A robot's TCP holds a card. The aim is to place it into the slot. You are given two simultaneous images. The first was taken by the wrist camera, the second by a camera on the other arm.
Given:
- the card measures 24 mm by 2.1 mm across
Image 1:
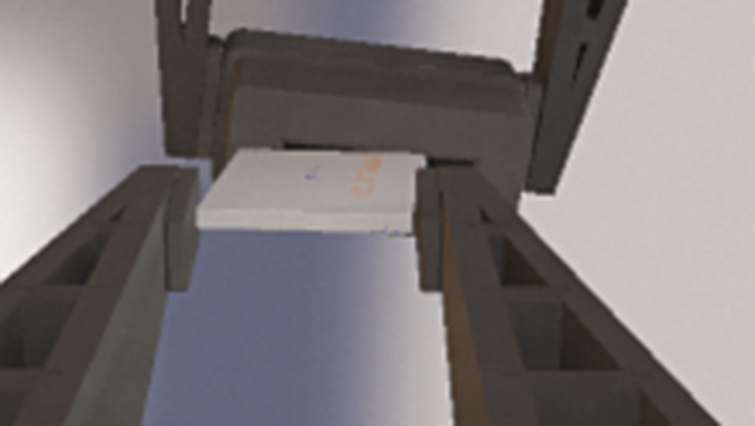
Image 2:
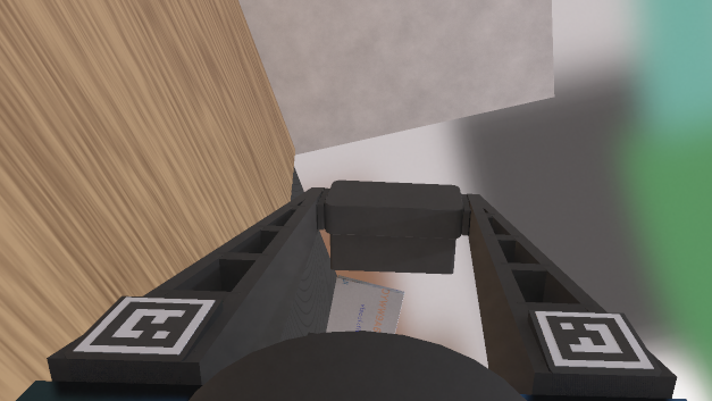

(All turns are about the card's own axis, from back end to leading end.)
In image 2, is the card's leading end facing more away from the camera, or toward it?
toward
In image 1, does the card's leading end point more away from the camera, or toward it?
away
